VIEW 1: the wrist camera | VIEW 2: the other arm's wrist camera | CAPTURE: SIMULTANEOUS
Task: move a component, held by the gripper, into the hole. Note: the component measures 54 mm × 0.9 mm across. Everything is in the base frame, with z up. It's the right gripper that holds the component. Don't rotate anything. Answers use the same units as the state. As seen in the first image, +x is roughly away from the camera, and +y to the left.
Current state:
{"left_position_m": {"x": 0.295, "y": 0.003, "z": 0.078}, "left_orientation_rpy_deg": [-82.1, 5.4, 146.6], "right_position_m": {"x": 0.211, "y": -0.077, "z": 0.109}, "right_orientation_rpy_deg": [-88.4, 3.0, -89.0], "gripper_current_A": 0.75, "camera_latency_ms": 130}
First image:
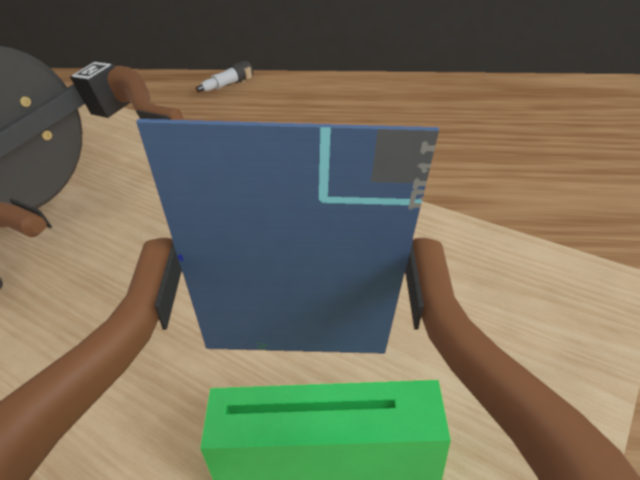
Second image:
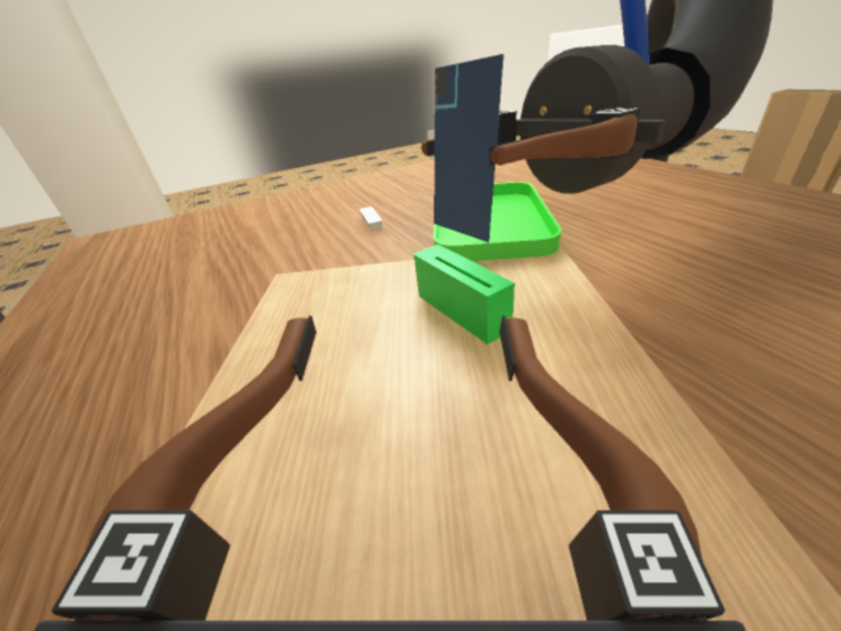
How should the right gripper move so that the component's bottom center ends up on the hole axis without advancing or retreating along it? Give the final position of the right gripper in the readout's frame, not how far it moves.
{"x": 0.209, "y": -0.080, "z": 0.109}
